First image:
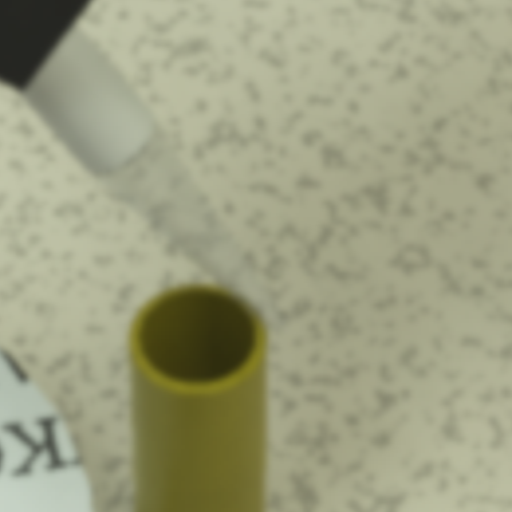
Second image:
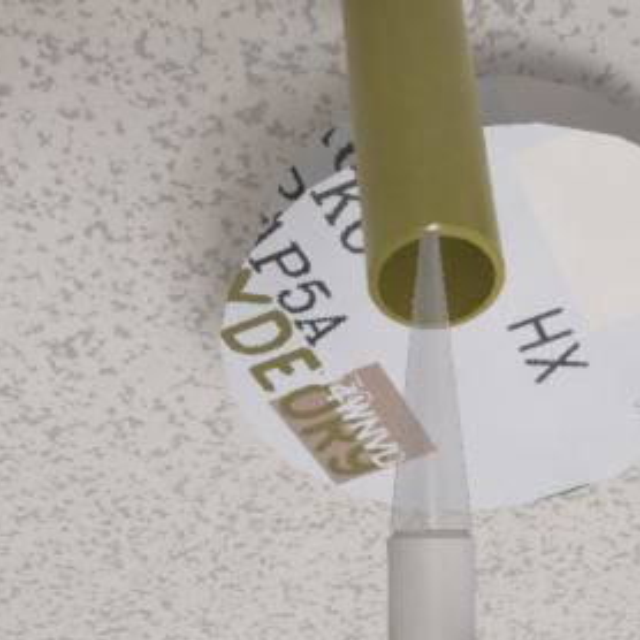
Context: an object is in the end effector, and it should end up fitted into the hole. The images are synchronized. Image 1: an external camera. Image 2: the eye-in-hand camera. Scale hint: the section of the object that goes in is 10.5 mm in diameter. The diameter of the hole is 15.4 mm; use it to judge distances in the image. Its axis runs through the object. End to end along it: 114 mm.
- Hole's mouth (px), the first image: [197, 336]
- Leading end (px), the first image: [281, 327]
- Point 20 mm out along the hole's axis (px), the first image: [196, 239]
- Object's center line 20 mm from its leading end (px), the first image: [193, 227]
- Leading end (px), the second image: [429, 233]
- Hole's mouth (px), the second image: [436, 281]
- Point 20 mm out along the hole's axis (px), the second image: [451, 400]
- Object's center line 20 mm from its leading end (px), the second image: [430, 401]
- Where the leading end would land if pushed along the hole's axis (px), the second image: [427, 216]
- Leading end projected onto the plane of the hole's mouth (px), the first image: [280, 341]

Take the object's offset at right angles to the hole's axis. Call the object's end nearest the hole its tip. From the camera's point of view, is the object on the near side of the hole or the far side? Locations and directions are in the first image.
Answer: The near side.

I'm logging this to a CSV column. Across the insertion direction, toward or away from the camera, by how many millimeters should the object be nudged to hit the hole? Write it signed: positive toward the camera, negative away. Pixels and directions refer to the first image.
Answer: -1

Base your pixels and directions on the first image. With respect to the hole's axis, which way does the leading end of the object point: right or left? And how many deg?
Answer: 33.7° right

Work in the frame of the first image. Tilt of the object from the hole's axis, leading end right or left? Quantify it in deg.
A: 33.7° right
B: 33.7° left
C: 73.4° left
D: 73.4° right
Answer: A

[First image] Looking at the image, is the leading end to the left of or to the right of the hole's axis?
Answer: Right

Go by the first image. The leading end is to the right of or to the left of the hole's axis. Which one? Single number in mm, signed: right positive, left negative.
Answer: +11

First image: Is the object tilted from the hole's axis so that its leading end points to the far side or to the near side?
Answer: Near side
